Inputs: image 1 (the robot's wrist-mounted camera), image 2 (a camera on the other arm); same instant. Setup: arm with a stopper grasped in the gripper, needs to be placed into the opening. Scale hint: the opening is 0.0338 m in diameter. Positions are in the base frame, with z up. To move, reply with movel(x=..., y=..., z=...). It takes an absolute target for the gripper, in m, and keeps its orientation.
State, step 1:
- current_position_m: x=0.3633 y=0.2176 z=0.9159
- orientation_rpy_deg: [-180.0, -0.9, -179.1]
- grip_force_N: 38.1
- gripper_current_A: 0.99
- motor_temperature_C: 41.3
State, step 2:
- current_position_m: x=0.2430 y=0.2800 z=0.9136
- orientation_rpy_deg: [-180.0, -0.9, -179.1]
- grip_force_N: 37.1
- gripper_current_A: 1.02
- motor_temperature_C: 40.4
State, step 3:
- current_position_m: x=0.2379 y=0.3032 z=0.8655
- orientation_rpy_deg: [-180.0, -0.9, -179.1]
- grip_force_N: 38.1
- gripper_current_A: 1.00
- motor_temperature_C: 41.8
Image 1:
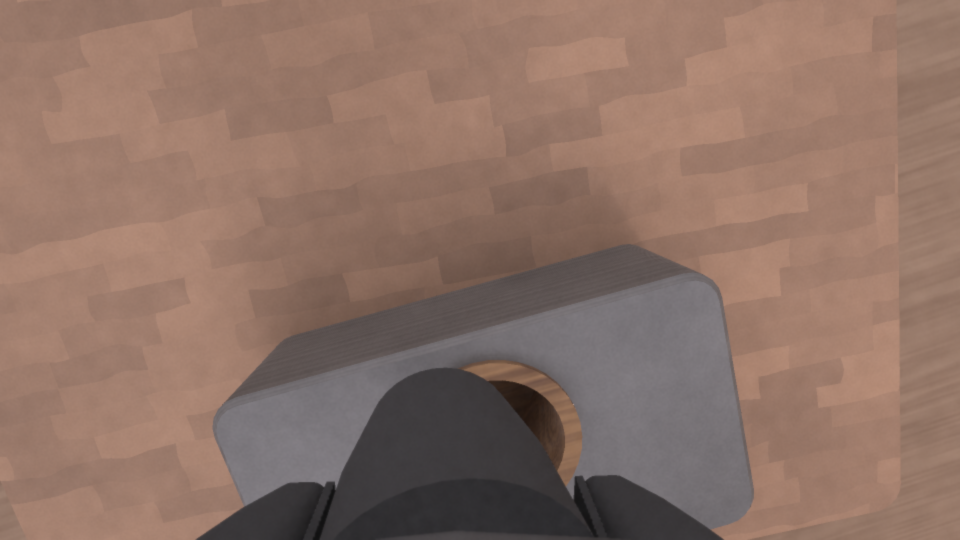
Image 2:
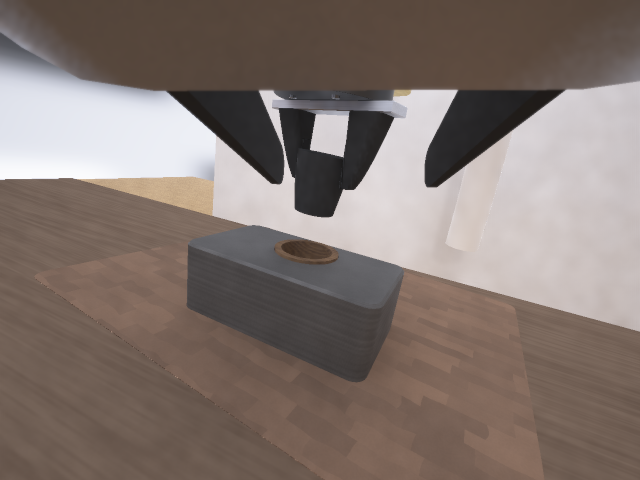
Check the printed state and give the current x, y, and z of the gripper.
x=0.2379 y=0.3032 z=0.8655
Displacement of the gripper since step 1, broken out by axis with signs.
x=-0.1254 y=0.0856 z=-0.0504
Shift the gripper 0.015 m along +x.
movel(x=0.2529, y=0.3032, z=0.8655)
